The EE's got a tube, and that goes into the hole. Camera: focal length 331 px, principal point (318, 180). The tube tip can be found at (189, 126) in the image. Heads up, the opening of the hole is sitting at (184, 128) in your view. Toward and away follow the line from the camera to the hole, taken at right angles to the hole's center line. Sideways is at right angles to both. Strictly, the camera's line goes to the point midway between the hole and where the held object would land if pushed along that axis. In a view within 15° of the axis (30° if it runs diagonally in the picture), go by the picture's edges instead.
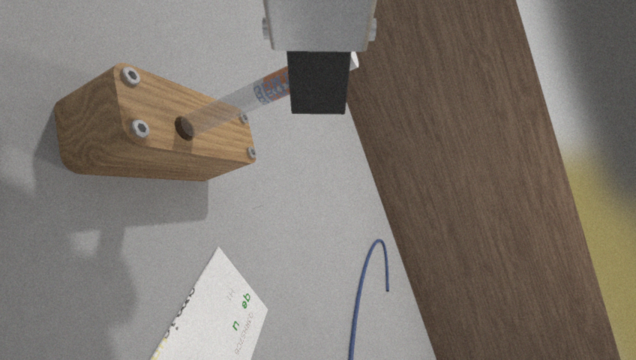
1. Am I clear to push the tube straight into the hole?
Yes. It's lined up and straight, so slide it straight in.
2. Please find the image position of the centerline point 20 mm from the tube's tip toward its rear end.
(229, 107)
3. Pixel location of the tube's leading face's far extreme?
(194, 123)
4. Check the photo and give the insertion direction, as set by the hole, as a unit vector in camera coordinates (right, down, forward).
[-0.89, 0.29, 0.36]
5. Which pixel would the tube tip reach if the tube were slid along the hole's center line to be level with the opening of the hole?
(185, 128)
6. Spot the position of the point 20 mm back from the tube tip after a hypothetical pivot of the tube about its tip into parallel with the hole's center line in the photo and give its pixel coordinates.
(229, 107)
